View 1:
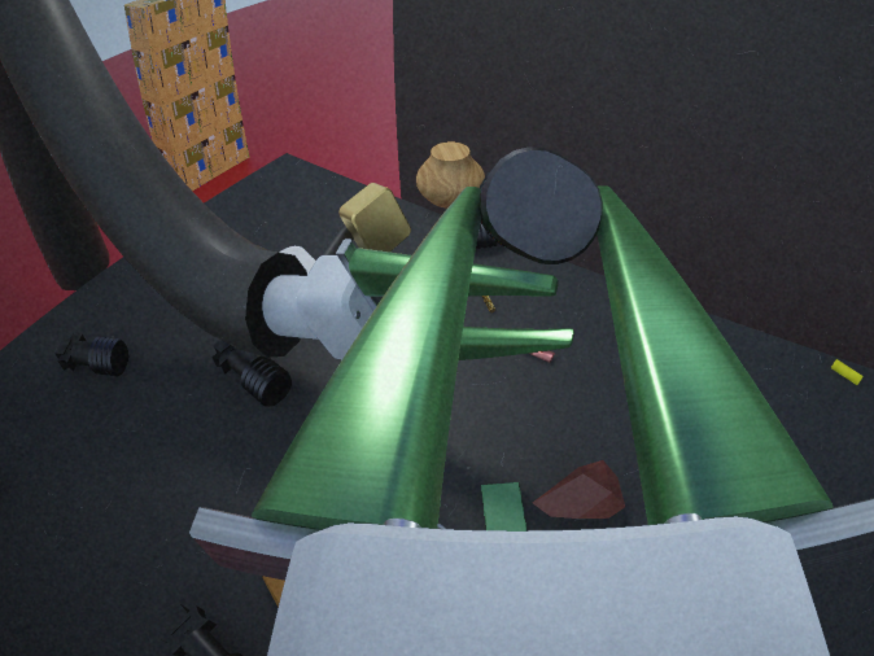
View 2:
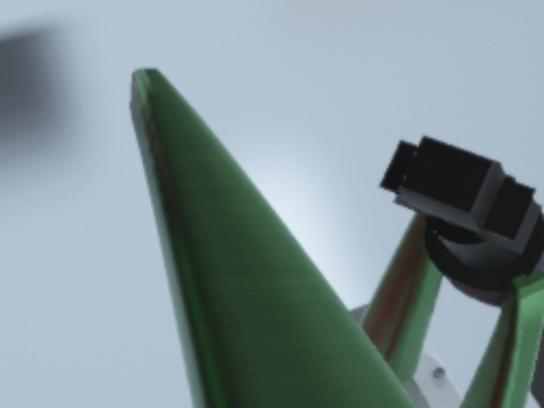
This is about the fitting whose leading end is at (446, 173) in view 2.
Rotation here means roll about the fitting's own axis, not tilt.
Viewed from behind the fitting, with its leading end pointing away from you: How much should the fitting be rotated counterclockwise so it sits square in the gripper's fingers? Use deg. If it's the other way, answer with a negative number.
30
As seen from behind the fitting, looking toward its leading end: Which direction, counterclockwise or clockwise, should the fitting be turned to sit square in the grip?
Counterclockwise
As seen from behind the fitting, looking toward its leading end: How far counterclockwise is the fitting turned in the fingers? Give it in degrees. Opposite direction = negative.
-30
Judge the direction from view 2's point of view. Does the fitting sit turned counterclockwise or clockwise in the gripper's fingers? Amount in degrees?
30° counterclockwise
